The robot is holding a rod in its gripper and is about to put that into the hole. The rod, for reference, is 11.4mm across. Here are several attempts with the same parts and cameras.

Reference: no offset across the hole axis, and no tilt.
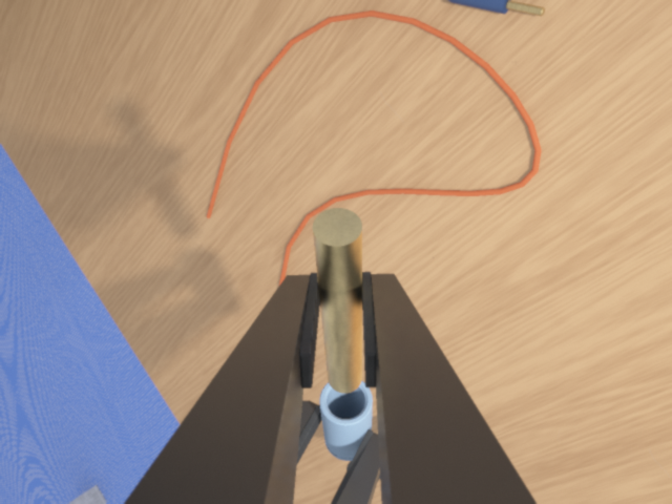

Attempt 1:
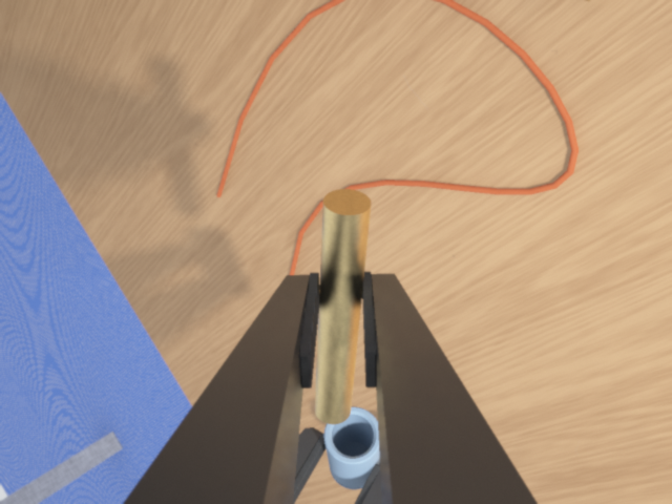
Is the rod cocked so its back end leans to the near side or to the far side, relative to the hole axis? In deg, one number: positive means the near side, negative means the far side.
-18.6
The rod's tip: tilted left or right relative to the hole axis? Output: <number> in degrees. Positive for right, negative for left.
-6.2

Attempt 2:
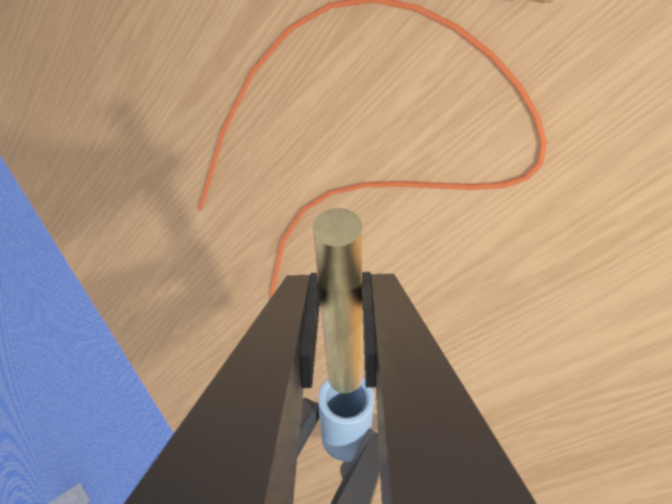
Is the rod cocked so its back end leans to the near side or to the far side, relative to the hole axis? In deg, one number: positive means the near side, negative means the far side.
0.0
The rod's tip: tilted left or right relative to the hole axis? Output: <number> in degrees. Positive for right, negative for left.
1.3

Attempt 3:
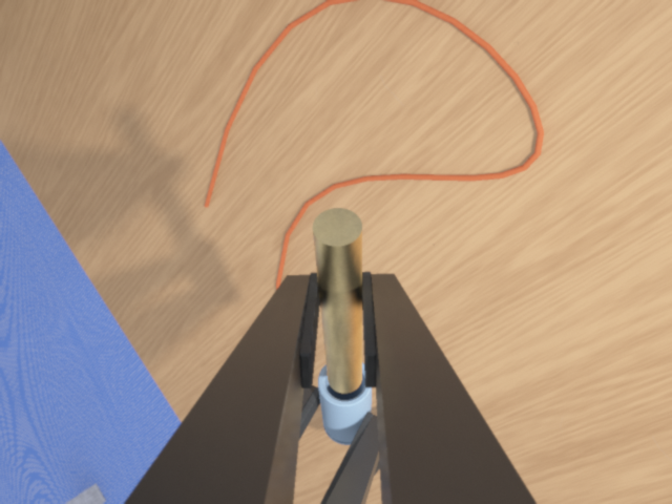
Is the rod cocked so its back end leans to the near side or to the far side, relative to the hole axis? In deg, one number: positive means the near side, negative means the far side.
0.0
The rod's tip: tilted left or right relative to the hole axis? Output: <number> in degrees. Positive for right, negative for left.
0.0

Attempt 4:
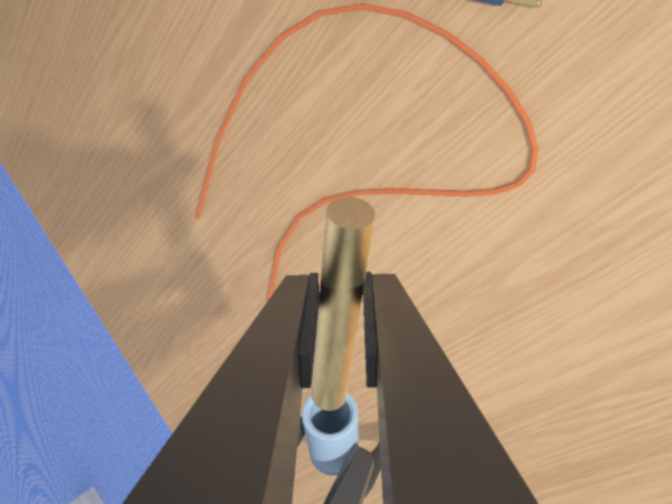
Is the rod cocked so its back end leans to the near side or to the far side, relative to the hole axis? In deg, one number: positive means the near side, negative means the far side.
-7.4
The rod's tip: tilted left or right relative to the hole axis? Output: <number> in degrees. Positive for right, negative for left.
-7.0
